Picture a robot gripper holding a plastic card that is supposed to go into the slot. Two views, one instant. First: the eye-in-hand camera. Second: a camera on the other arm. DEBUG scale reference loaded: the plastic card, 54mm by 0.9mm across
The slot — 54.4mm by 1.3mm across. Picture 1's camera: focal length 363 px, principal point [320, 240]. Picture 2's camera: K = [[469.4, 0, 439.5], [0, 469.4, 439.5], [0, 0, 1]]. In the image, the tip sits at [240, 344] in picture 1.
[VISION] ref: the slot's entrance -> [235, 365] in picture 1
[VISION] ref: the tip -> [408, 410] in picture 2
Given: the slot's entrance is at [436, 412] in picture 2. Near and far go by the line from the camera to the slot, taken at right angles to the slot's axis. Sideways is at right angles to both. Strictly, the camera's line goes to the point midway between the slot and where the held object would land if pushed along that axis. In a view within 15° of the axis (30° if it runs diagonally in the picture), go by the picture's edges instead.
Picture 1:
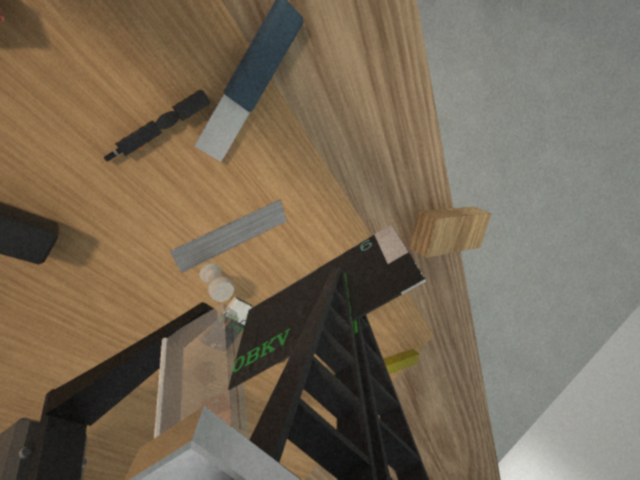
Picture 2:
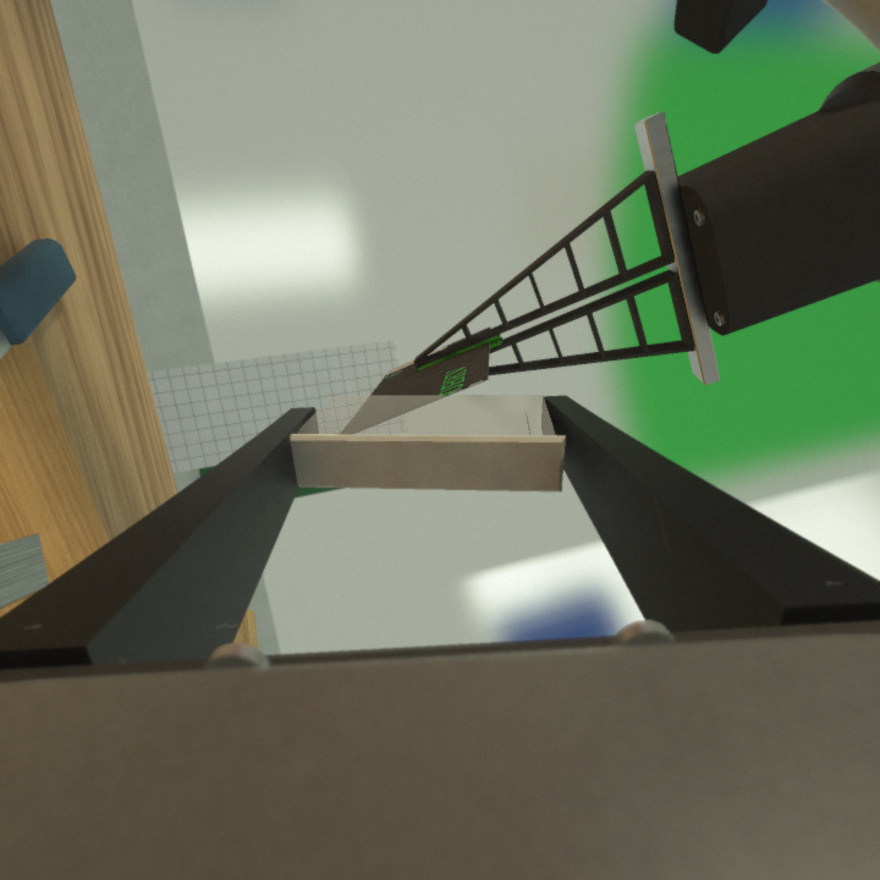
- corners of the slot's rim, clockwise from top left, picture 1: [230, 316], [232, 317], [241, 426], [239, 426]
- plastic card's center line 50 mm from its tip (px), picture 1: [332, 290]
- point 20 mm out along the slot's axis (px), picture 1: [272, 344]
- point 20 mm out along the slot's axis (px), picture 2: [443, 393]
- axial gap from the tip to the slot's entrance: 3.1 mm
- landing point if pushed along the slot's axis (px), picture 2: [406, 413]
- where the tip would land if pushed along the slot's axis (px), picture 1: [234, 347]
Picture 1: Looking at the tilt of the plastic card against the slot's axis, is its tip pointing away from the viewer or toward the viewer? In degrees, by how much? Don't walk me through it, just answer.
away, 1°
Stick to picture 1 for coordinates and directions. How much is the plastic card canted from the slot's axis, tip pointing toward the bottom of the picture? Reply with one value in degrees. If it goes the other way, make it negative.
1
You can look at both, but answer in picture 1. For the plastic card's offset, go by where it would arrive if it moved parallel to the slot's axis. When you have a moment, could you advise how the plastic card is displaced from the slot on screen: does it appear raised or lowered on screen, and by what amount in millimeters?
Raised, 7.1 mm
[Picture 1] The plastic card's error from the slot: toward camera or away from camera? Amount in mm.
Away from camera, 6.2 mm.
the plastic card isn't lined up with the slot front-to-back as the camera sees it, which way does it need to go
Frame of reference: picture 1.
forward, toward the camera
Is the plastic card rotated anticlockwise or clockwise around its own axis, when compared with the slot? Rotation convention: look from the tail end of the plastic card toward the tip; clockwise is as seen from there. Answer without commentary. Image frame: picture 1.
clockwise
